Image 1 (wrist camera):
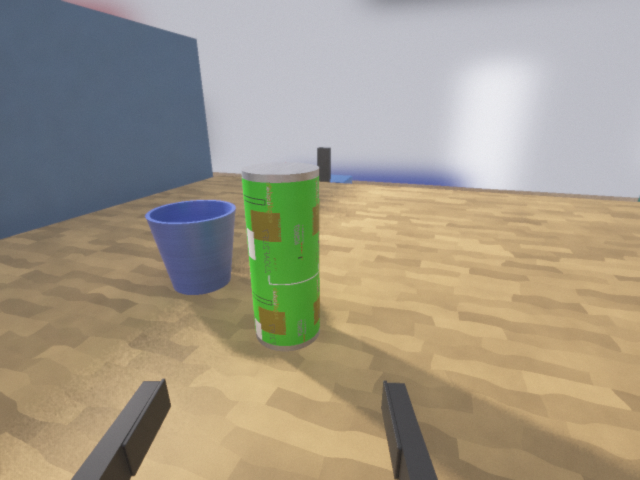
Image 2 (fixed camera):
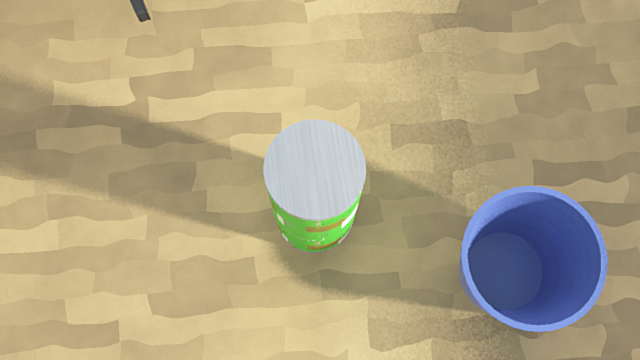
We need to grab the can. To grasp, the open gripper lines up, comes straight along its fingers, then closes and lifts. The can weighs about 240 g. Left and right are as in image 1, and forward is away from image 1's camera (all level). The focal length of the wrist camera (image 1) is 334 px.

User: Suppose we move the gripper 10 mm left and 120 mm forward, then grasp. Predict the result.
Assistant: It slips out as the fingers close.
